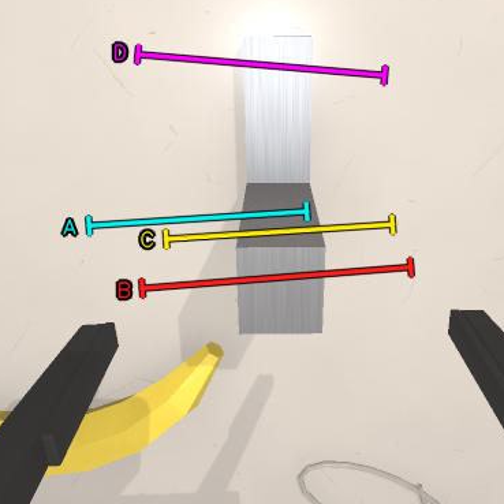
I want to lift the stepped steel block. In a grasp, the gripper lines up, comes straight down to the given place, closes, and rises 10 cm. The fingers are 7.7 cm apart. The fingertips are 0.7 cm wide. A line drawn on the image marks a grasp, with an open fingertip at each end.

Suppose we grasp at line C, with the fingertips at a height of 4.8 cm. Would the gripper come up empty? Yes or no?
No
